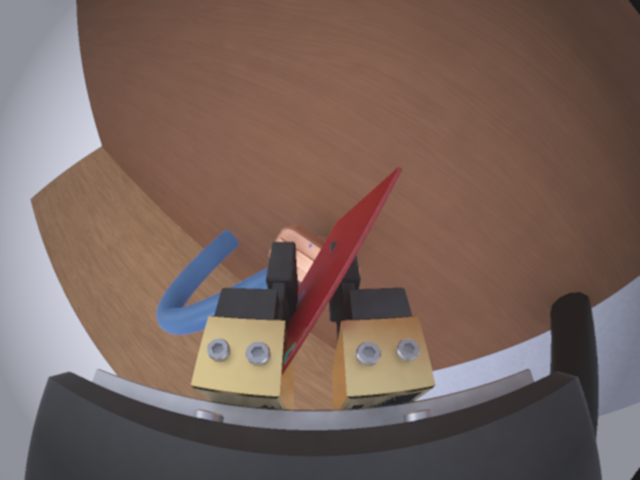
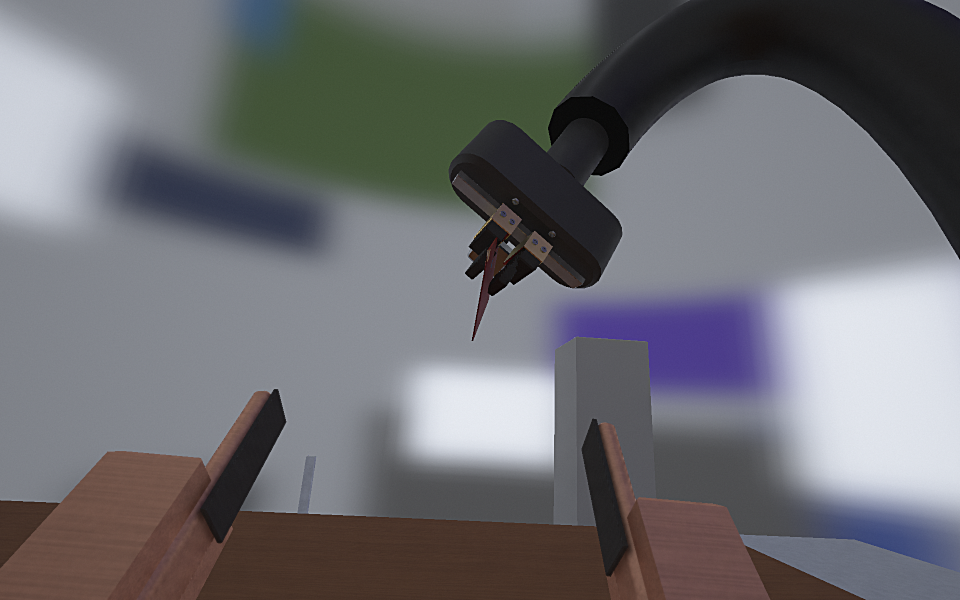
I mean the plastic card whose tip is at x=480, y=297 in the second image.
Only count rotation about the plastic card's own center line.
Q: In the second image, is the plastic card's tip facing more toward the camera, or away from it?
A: toward
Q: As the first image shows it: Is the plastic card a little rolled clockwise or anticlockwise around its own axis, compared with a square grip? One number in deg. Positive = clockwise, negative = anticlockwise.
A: 31
